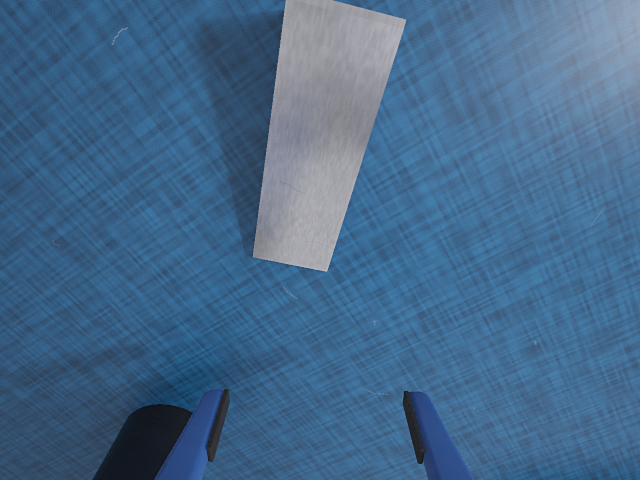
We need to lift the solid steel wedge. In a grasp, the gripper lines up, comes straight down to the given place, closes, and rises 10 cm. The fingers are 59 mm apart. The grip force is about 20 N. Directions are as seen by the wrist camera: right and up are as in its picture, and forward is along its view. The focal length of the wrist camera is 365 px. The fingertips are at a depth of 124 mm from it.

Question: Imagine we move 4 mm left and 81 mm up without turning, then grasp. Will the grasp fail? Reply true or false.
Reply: false
